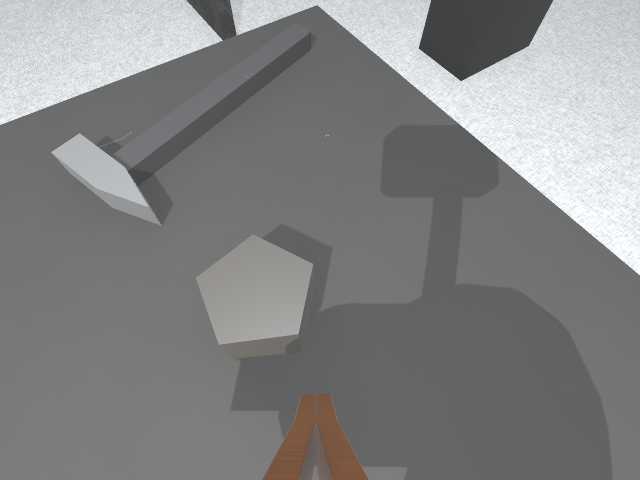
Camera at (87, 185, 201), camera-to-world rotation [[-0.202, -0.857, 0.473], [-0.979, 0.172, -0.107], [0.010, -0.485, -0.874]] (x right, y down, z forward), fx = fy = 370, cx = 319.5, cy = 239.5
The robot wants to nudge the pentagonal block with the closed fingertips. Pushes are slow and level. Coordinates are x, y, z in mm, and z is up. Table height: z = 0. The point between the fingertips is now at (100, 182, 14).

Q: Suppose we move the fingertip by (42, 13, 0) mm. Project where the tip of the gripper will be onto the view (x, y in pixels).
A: (275, 329)

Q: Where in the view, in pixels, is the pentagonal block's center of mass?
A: (261, 301)

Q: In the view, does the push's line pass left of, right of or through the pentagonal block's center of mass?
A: Through it

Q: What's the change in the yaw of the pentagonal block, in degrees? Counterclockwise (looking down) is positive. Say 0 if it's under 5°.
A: 0

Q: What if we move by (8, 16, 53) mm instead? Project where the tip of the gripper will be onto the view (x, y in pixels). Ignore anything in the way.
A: (264, 385)

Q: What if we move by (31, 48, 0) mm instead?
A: (206, 365)

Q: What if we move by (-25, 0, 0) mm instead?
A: (327, 476)
